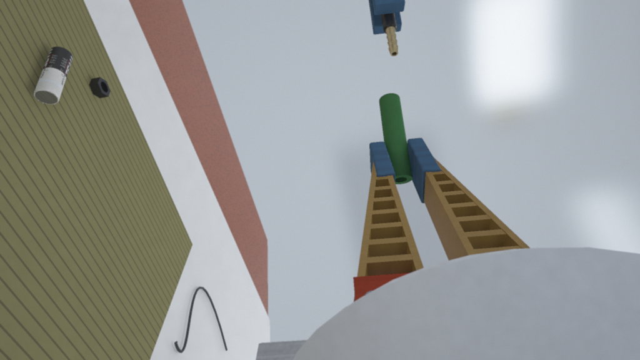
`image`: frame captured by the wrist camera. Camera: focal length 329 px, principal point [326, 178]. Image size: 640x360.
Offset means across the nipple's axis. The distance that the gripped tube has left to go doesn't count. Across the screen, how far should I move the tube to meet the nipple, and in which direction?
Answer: 6.3 mm to the right
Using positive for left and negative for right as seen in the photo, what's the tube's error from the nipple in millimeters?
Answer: +6.3 mm
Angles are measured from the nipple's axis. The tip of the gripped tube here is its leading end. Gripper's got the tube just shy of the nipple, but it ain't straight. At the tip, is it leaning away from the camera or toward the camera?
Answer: Away
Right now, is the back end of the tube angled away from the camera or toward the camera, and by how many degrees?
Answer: Toward the camera, 4 degrees
